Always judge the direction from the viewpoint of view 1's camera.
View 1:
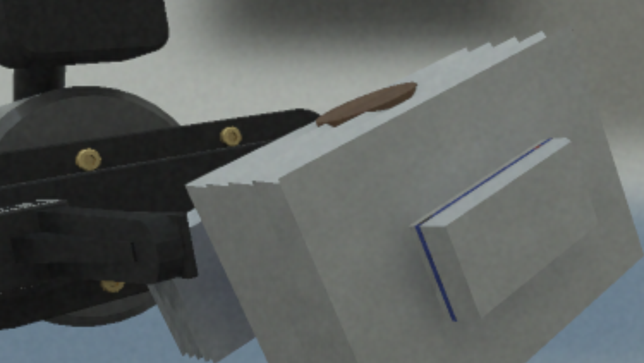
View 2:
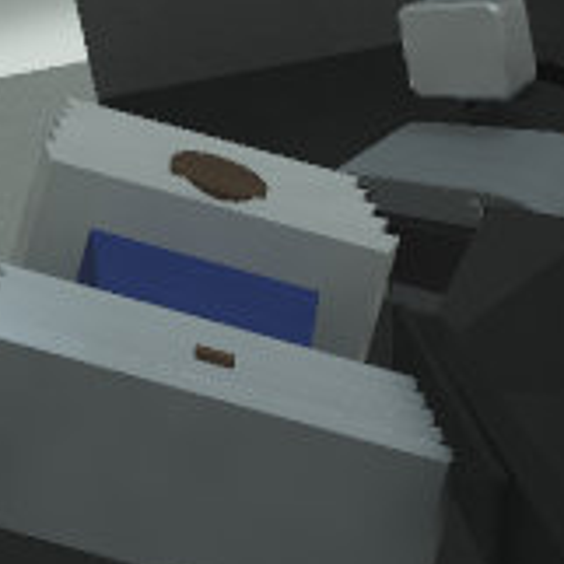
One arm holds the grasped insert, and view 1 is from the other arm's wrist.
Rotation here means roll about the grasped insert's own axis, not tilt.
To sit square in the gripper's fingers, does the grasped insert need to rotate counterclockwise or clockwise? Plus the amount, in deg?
clockwise, 15°

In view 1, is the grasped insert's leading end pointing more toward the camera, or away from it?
toward
